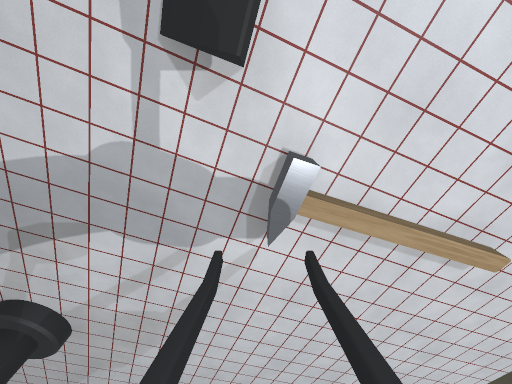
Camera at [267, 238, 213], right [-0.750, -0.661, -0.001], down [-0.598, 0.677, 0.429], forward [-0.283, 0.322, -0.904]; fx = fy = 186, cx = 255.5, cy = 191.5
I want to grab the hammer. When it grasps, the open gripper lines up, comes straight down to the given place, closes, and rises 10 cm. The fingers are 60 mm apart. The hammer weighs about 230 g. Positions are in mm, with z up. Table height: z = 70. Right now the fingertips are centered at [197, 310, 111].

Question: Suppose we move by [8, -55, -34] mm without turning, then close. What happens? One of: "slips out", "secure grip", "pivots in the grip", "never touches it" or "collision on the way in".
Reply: secure grip

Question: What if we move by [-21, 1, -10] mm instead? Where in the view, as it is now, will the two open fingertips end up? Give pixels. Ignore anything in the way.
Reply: [244, 261] and [318, 261]

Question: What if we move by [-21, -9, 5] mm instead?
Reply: [252, 270] and [336, 270]
